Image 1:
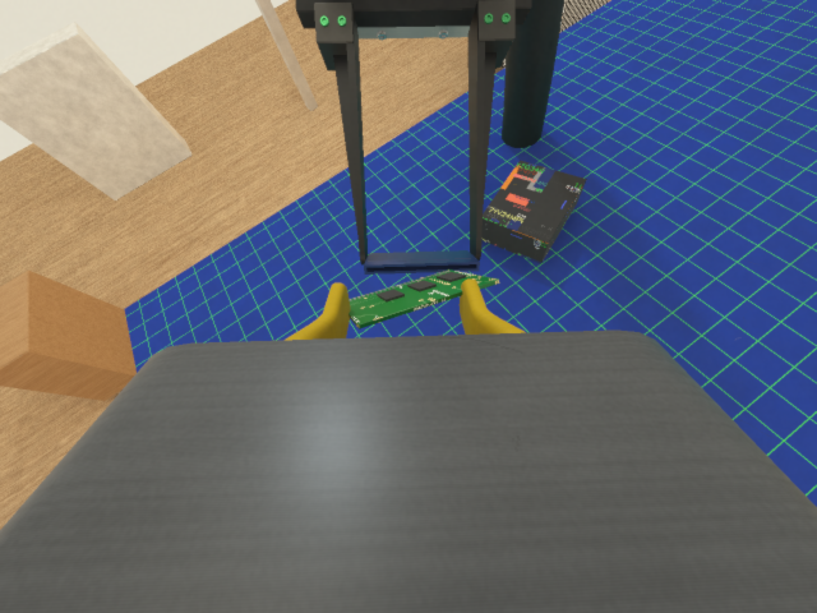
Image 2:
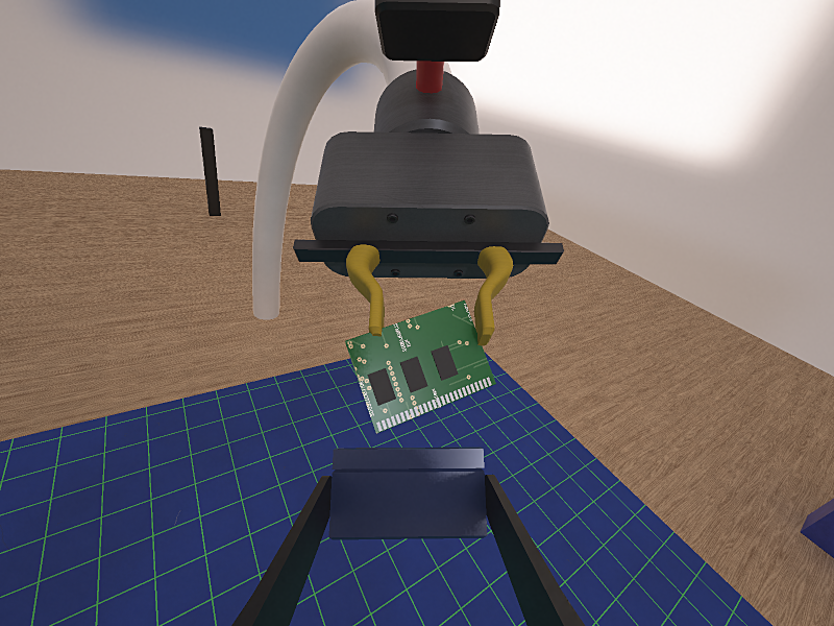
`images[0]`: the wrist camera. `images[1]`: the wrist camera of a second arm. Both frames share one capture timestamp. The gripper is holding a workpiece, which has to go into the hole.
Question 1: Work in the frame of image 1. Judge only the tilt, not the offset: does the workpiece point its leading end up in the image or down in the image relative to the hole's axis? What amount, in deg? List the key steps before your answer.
Leading end at [397, 286]
30 mm back along its center line: [423, 298]
If it were straight, that would be at [396, 310]
The difference has a component of 10.7 px up in the image
At about 2.53 px/mm, that's 10.7 / 2.53 = 4.2 mm
Its back end leans asin(4.2 / 30) = 8° that way, so its leading end points down in the image
Answer: 8° down
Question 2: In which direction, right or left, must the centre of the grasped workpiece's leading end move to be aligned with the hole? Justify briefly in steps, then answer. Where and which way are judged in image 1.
Leading end at [397, 286], hole at [422, 268]
Gap along the axis ≈ 15.2 mm
Pushed straight in, it lands at [397, 277]
Its miss has a component of 24.5 px left
Scale that way ≈ 1.99 px/mm
Offset = 24.5 / 1.99 = 12.3 mm
Answer: right
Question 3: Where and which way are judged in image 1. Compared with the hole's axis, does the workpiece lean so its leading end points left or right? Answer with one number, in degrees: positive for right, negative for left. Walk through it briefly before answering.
Leading end at [397, 286]
30 mm back along its center line: [423, 298]
If it were straight, that would be at [396, 310]
The difference has a component of 27.2 px right
At about 2.7 px/mm, that's 27.2 / 2.7 = 10.1 mm
Its back end leans asin(10.1 / 30) = 20° that way, so its leading end points left
Answer: -20
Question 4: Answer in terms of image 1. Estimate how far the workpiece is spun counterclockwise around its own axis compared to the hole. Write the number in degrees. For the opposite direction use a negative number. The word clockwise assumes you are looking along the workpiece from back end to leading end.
10
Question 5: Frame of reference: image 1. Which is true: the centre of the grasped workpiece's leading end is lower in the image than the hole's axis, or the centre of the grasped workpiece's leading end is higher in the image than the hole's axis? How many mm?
4.8 mm lower
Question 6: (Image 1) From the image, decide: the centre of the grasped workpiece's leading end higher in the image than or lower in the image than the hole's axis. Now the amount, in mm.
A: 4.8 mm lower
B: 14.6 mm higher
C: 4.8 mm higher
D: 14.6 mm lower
A
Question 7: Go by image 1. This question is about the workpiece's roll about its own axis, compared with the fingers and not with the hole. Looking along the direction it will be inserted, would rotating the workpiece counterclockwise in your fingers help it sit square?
No
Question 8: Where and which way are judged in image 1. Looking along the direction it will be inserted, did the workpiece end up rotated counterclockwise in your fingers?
Yes
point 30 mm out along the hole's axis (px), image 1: [427, 285]
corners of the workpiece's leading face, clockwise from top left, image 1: [340, 301], [447, 270], [448, 273], [341, 305]
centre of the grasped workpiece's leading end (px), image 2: [438, 407]
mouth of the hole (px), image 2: [408, 448]
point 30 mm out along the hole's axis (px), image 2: [408, 370]
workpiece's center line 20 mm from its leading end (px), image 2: [422, 361]
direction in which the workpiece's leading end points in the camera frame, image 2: [0.34, 0.94, -0.08]
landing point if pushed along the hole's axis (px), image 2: [439, 446]
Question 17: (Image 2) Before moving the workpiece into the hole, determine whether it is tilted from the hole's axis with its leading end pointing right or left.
right
